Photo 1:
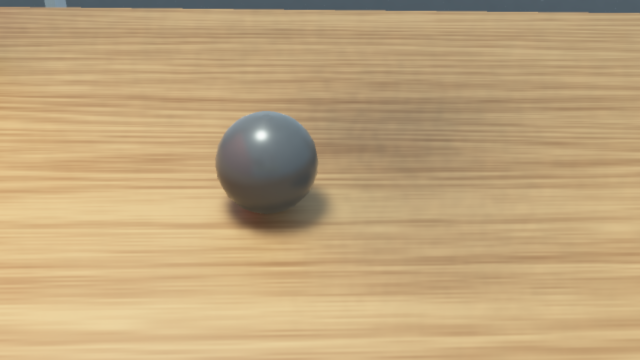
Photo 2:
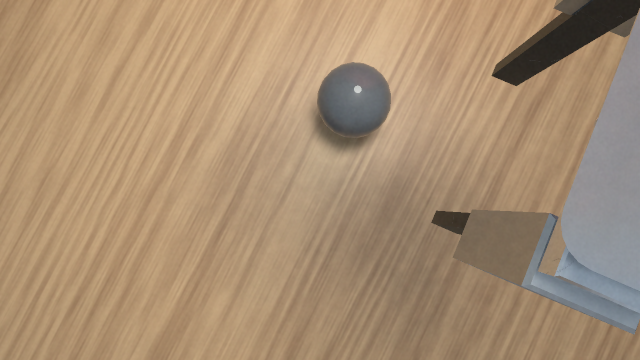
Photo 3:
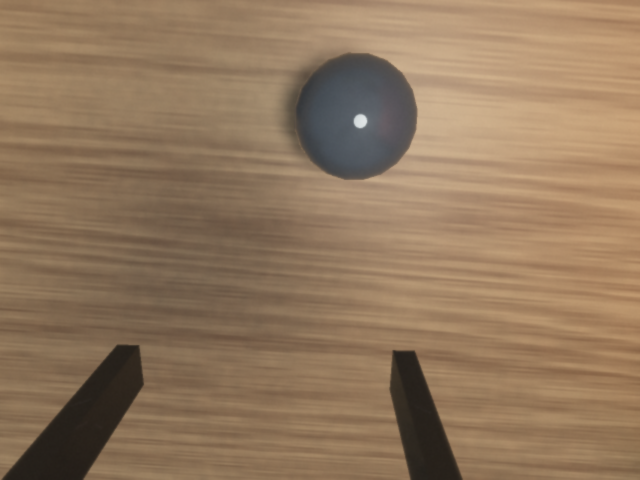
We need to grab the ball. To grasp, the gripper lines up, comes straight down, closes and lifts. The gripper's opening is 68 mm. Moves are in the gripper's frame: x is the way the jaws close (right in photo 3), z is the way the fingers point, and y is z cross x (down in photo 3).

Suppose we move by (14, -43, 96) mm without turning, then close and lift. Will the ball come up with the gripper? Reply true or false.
false

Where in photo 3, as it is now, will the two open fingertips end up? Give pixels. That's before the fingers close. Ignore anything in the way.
(246, 162) and (395, 165)

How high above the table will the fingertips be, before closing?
32 mm

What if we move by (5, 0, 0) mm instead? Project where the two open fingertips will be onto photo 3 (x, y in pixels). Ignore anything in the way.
(162, 362) and (409, 367)

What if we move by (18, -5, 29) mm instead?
(230, 300) and (433, 304)
